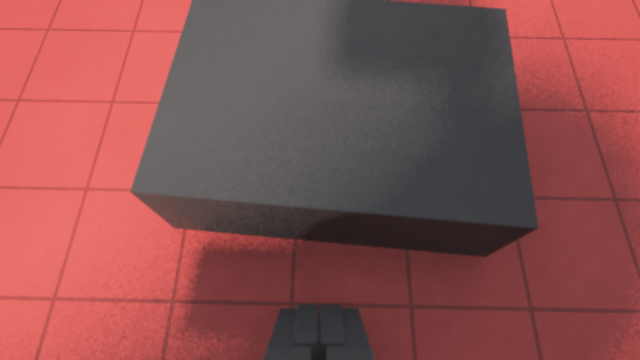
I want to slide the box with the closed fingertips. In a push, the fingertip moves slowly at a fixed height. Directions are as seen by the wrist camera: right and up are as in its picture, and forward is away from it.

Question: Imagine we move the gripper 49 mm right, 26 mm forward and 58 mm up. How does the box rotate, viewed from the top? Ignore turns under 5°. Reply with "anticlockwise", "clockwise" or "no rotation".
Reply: anticlockwise

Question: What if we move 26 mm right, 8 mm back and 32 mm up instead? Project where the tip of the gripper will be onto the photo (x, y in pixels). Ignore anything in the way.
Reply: [413, 221]
